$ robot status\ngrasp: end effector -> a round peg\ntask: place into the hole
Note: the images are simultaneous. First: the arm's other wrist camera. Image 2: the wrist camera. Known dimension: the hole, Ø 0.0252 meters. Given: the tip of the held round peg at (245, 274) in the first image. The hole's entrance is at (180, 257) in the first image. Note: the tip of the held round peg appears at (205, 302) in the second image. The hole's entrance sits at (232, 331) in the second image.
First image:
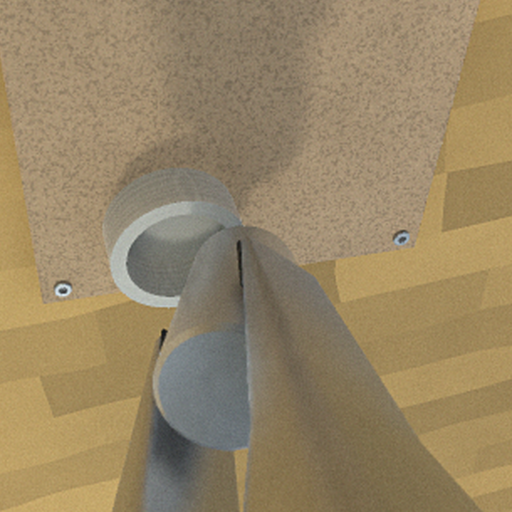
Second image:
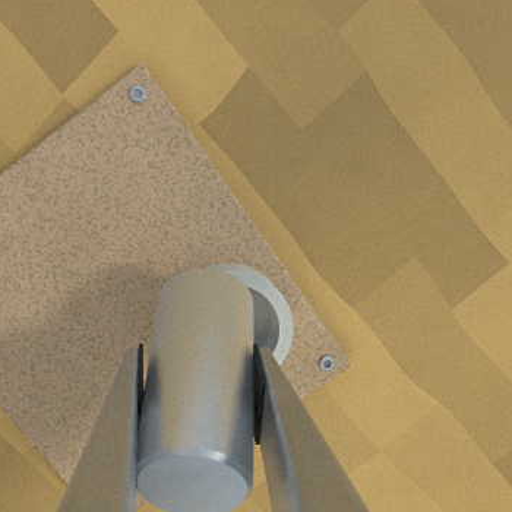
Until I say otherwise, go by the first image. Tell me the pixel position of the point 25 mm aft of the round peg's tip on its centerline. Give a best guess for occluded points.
(236, 320)
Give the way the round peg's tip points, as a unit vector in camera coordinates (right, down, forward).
[0.13, -0.34, 0.93]
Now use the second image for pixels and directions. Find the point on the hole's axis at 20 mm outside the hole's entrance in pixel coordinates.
(242, 354)
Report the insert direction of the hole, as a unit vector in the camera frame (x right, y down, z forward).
[-0.02, -0.27, 0.96]
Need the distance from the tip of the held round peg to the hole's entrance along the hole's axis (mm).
9 mm
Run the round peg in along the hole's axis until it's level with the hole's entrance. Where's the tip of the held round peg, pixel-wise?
(202, 294)
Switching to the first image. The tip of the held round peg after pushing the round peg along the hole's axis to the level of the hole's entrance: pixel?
(234, 247)
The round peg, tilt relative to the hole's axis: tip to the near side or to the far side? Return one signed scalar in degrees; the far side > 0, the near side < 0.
+28
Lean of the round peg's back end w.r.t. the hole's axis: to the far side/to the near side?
Near side
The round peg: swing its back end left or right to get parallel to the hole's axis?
Right
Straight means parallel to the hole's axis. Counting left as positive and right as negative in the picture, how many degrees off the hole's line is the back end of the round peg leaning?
12°
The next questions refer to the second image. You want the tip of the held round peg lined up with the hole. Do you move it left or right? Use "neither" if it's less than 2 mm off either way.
Right
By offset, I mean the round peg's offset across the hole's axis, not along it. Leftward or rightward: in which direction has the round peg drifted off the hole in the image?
Leftward
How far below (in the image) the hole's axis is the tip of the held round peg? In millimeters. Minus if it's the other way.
-10
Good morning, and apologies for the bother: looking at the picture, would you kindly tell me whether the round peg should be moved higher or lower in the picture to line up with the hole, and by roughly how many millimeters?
Lower, by 10 mm
